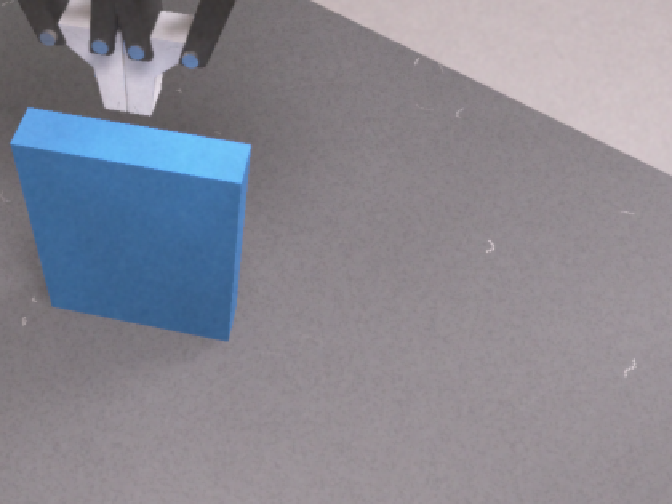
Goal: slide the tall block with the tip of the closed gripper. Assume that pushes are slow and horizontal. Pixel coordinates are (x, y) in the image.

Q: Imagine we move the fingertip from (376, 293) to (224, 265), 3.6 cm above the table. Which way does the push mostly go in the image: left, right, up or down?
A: left

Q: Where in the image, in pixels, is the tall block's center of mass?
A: (138, 236)

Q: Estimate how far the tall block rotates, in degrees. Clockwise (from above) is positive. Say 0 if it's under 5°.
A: 0
